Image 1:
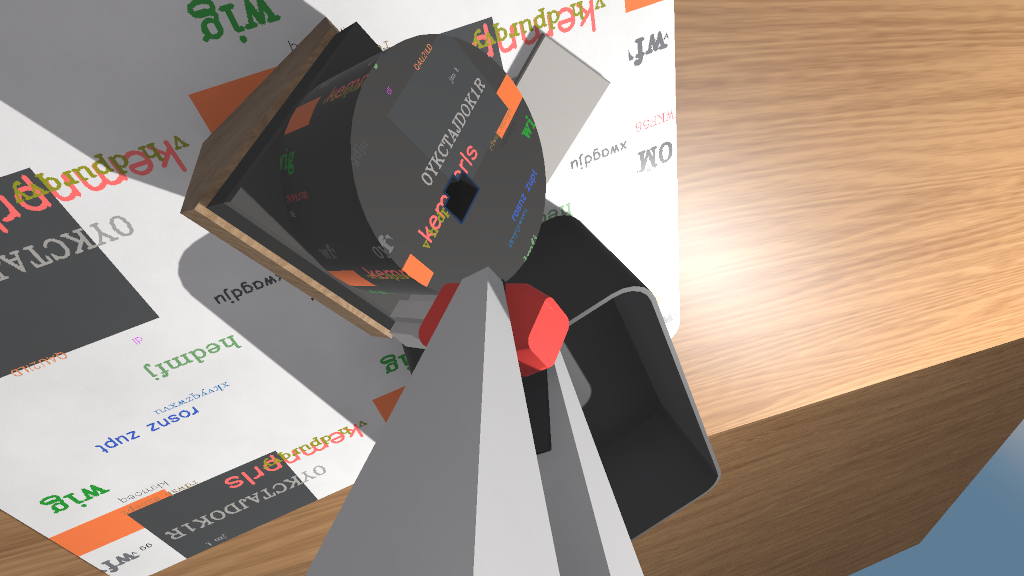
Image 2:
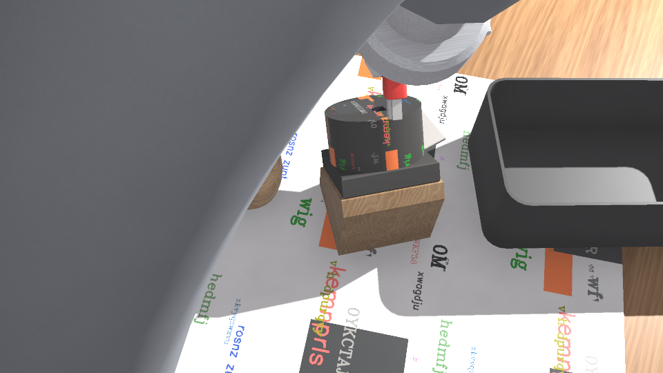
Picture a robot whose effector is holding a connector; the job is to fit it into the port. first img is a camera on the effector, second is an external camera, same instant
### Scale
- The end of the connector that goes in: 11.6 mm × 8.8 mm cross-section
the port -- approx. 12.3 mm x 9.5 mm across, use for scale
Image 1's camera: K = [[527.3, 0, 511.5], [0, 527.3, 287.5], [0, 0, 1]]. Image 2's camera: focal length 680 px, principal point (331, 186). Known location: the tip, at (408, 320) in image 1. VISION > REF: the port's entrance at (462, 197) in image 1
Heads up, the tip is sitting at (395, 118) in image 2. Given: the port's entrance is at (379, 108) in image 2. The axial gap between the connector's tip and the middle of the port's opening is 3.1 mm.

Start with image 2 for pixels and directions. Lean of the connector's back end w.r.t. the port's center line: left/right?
right

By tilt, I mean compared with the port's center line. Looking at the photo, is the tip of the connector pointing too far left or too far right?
It's pointing too far left.

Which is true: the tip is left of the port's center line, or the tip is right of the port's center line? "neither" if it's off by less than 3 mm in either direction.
right

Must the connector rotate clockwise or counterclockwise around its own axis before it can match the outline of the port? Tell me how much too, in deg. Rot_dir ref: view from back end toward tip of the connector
5° counterclockwise

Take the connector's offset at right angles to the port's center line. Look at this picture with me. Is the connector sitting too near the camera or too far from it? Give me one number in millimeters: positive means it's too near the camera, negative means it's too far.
+38.8 mm

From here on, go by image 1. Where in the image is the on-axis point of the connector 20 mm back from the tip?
(462, 324)

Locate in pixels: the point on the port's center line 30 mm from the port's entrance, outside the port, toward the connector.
(542, 184)

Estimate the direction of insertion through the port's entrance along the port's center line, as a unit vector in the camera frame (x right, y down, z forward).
[-0.73, -0.01, 0.68]

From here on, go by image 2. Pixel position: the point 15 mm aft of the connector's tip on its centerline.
(394, 96)

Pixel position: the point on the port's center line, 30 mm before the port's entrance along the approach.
(376, 69)

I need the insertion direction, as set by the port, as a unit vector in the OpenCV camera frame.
[0.11, 0.92, 0.37]

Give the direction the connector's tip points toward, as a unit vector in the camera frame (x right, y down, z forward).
[0.08, 0.94, 0.34]

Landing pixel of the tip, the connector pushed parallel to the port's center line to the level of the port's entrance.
(396, 122)

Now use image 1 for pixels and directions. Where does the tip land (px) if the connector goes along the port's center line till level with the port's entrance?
(401, 319)

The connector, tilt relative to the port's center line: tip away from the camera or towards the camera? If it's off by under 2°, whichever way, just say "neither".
towards
